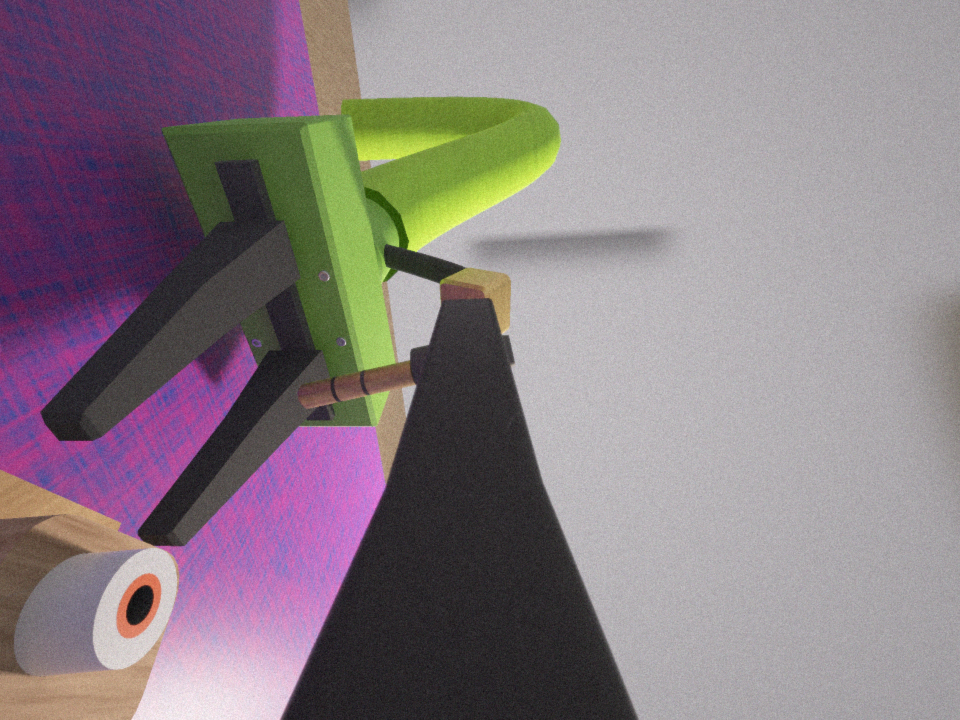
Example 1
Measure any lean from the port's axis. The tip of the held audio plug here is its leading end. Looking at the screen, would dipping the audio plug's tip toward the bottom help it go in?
No
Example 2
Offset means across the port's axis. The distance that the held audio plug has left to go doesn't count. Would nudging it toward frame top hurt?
Yes
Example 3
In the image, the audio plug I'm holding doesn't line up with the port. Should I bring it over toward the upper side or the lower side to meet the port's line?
lower
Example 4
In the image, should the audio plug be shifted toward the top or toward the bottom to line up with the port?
Toward the bottom
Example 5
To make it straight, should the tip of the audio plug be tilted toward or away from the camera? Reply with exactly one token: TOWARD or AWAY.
TOWARD
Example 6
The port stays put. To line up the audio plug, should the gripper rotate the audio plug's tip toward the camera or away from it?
Rotate the tip 8° toward the camera.
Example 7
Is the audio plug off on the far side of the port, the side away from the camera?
Yes
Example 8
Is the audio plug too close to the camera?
No.
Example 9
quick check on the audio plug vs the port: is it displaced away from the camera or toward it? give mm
away from the camera, 8.5 mm
